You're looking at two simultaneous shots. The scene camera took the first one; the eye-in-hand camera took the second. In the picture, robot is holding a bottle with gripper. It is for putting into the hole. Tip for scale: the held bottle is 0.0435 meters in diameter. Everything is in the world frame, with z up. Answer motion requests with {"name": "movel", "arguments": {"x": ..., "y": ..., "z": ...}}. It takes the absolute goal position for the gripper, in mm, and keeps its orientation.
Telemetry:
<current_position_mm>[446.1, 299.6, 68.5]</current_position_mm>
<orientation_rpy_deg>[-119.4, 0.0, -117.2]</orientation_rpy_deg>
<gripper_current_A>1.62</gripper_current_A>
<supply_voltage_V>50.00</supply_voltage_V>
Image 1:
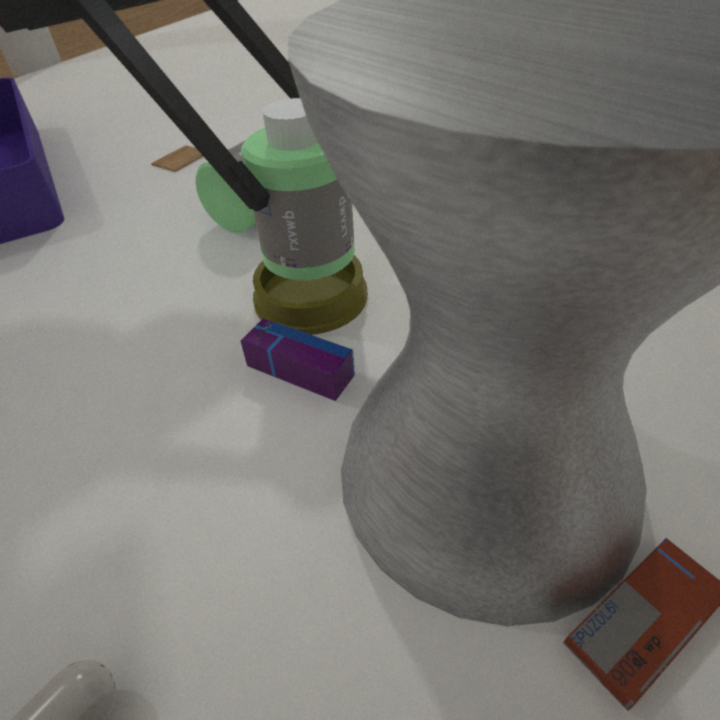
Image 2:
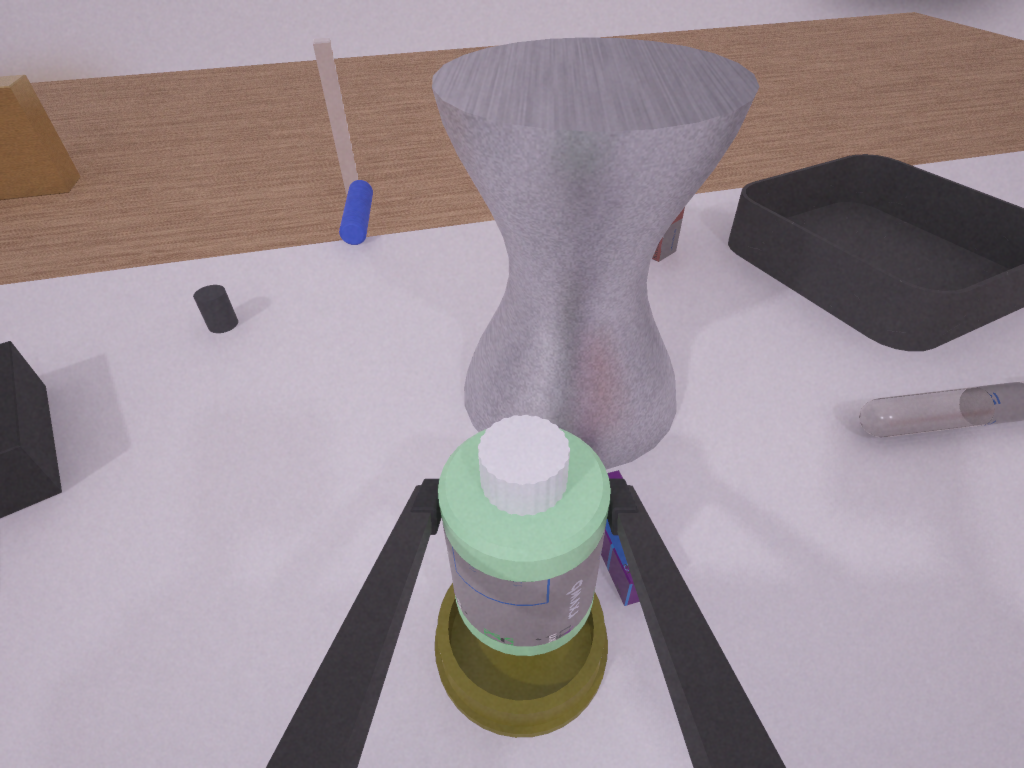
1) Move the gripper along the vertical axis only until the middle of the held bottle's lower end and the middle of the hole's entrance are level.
{"name": "movel", "arguments": {"x": 446.1, "y": 299.6, "z": 55.3}}

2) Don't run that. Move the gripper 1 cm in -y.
{"name": "movel", "arguments": {"x": 446.1, "y": 289.6, "z": 68.5}}
